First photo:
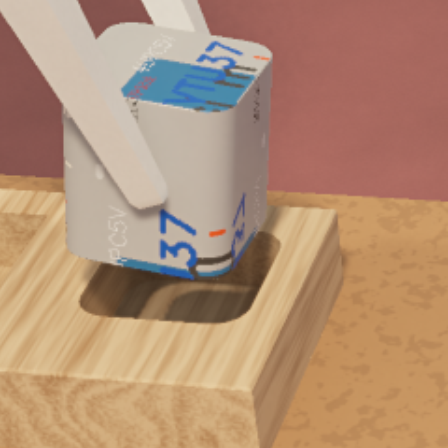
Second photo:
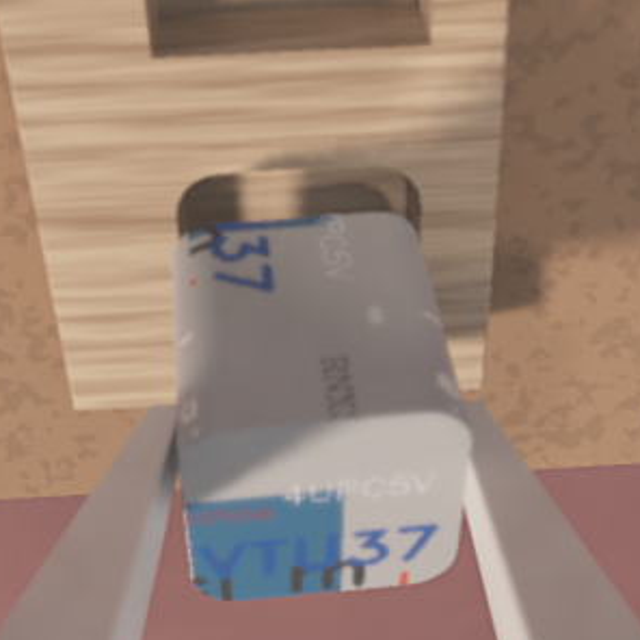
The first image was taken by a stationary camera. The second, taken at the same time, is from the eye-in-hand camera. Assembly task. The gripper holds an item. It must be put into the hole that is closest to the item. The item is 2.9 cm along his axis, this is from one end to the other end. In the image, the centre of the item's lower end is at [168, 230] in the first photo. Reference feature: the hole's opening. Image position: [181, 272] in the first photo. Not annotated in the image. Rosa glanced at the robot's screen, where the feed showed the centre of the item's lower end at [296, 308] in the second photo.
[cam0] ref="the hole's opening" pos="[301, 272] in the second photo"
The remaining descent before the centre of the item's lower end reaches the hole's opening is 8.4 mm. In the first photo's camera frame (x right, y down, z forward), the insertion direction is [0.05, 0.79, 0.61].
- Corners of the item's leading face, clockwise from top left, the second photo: [168, 226], [420, 208], [407, 379], [186, 398]
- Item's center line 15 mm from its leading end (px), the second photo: [311, 407]
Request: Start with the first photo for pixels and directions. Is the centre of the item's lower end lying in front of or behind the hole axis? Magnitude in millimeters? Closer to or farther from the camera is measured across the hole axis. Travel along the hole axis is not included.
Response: 0 mm
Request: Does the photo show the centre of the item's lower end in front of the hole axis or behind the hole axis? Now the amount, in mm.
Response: 0 mm
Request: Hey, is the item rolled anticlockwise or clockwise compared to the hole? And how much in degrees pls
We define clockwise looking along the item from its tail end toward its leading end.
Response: 1° clockwise
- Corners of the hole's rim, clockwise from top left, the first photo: [126, 222], [288, 232], [241, 326], [68, 314]
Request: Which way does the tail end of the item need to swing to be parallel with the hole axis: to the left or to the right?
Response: Left
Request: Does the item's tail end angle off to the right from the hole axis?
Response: Yes
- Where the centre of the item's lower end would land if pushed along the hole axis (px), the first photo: [175, 274]
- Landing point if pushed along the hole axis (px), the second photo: [294, 266]
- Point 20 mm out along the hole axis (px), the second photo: [308, 380]
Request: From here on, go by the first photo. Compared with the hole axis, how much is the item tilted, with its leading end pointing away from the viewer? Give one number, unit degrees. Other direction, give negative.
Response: -1
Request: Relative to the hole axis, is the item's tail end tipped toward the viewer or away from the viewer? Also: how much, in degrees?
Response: 1° away
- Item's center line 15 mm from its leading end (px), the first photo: [168, 145]
